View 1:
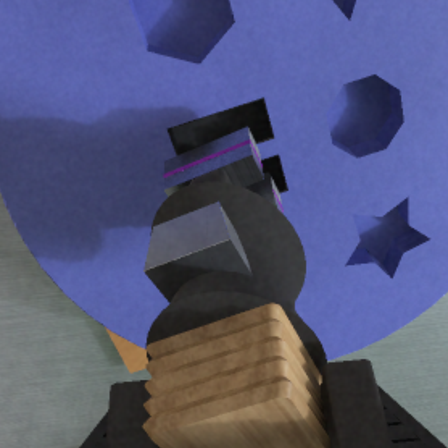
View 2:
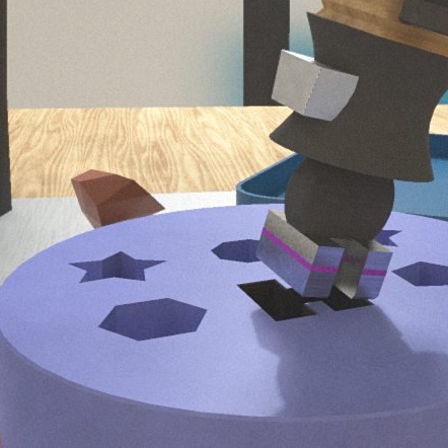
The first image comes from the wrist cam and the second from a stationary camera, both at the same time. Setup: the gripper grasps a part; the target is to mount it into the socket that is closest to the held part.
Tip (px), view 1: (224, 176)
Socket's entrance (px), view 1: (230, 161)
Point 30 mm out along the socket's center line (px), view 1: (240, 200)
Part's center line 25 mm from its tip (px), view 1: (229, 234)
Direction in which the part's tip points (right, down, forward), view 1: [-0.10, -0.76, 0.64]
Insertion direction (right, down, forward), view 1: [-0.14, -0.55, 0.82]
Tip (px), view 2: (315, 278)
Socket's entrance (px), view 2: (303, 294)
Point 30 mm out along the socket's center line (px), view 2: (305, 188)
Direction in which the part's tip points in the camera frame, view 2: [-0.30, 0.93, 0.19]
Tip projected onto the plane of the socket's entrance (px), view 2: (314, 296)
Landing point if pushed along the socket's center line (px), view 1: (223, 170)
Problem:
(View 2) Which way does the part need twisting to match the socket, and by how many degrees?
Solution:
Clockwise, 8°
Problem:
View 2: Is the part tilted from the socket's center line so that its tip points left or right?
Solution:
Left
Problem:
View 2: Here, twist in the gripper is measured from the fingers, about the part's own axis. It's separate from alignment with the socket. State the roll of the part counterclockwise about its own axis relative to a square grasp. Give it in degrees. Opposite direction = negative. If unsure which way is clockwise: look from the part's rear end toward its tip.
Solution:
20
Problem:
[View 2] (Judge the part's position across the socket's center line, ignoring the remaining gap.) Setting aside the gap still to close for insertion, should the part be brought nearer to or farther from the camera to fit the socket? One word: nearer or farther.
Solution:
farther
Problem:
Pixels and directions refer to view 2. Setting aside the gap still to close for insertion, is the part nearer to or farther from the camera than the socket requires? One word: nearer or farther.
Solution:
nearer
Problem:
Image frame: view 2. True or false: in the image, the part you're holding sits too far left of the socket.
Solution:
False
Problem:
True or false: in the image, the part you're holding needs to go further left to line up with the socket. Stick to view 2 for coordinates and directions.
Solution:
True
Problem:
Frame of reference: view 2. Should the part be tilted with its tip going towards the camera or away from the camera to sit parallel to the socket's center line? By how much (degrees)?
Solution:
1 degree away
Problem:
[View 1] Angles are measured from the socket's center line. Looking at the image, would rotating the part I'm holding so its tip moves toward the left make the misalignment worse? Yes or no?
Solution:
No
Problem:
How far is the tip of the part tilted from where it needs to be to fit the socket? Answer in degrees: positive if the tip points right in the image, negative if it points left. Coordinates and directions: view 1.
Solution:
+5°
